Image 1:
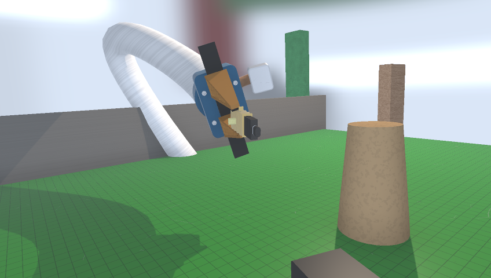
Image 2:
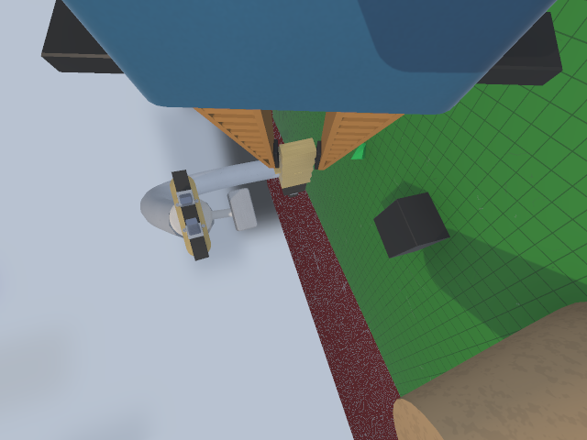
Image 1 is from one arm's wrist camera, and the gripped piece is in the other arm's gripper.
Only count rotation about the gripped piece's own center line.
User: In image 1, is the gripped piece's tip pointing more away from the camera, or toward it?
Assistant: Toward
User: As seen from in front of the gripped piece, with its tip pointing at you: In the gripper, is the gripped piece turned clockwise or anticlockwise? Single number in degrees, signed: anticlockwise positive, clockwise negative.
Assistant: -17
